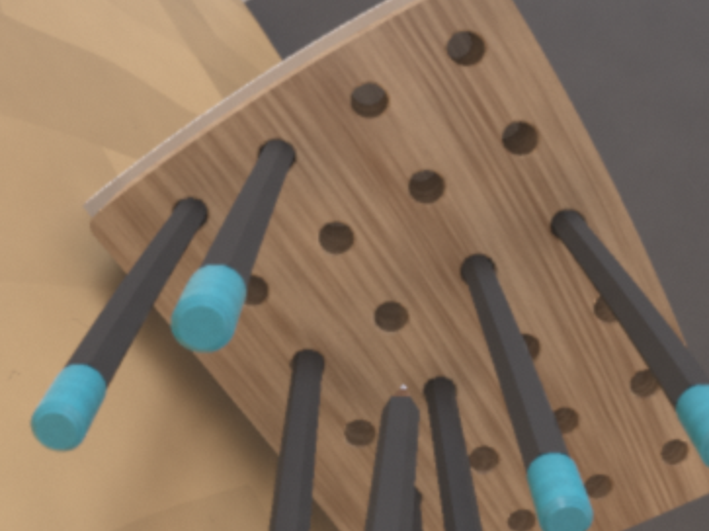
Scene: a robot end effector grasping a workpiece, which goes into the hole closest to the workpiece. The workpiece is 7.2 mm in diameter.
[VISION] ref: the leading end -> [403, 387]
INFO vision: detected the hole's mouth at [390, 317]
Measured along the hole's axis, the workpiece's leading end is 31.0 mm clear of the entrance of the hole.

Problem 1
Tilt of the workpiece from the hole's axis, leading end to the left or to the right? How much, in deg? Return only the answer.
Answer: 5 deg right
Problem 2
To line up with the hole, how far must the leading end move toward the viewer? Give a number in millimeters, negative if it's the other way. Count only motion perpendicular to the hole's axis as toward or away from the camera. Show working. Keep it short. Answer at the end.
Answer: Leading end at [403, 387], hole at [390, 317]
Gap along the axis ≈ 31.0 mm
Pushed straight in, it lands at [397, 328]
Its miss has a component of 10.9 px away from the viewer
Scale that way ≈ 3.96 px/mm
Offset = 10.9 / 3.96 = 2.8 mm
Answer: 2.8
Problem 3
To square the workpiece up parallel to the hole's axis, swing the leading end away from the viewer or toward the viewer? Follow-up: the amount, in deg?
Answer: 2 deg toward
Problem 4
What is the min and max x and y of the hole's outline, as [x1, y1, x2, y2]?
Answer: [373, 302, 407, 332]
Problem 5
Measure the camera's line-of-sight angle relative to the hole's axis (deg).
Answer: 22
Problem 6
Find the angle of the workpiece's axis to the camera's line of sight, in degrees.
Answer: 25
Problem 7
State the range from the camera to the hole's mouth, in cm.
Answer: 19.8 cm
